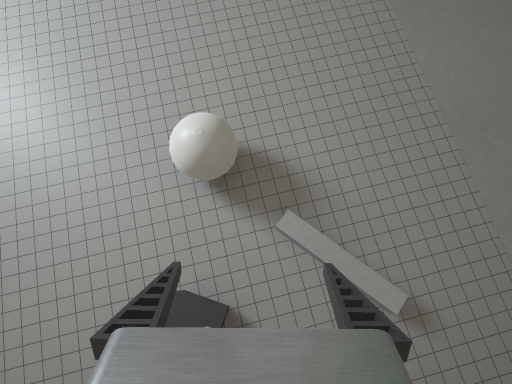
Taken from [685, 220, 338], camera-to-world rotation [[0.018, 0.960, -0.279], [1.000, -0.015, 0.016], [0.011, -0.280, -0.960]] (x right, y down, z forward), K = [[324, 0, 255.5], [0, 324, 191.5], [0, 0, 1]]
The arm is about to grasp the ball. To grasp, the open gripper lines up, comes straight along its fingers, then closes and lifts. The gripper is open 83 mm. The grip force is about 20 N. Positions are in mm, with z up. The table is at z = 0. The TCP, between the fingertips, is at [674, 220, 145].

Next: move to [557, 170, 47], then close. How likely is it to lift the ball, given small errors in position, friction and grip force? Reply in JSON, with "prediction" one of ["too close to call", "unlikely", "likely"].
{"prediction": "too close to call"}

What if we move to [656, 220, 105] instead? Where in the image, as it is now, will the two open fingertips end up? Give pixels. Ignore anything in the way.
[193, 244] and [309, 245]

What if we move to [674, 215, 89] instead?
[190, 271] and [301, 272]

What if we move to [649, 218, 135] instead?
[182, 226] and [314, 228]

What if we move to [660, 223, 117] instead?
[194, 248] and [317, 249]

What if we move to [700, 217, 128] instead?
[178, 312] and [315, 313]

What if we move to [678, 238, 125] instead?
[216, 274] and [346, 275]

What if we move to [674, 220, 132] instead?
[185, 268] and [319, 269]

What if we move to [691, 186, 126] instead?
[130, 296] and [264, 298]
